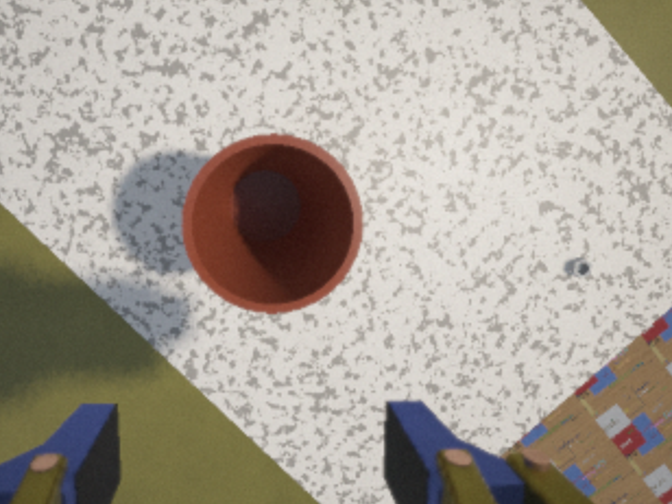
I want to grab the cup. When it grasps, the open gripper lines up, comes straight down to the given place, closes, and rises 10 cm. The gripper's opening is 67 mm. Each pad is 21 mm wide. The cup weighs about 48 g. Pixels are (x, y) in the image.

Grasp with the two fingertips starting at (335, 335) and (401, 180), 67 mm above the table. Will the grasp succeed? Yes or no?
No
